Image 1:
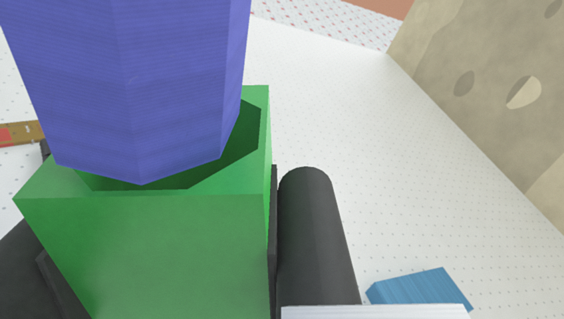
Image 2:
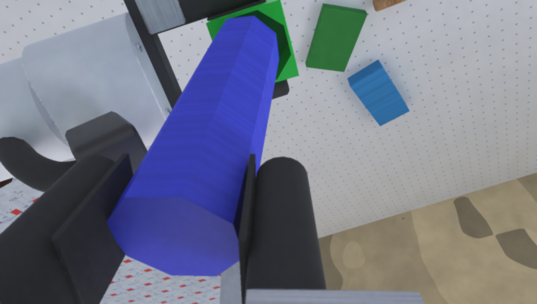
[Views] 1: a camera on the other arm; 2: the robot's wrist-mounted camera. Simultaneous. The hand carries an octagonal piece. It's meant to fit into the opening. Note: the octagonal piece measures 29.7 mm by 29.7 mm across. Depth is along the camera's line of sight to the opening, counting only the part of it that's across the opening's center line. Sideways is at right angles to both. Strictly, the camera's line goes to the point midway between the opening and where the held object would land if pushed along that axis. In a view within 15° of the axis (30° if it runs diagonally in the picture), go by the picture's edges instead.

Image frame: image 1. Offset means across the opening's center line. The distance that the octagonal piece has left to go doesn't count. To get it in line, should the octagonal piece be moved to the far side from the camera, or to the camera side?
To the far side from the camera, 1.6 mm.
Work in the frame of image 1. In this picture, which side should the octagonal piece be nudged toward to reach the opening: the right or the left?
It should be nudged toward the right.
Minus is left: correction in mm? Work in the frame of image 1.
3.1 mm
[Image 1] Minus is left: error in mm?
-3.1 mm
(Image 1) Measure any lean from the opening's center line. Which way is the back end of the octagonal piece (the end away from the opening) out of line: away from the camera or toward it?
Toward it
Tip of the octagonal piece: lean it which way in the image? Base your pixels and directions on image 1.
Right
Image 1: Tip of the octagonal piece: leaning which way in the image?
Left
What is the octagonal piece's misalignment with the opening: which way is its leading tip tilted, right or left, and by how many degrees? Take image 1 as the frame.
Left, 7 degrees
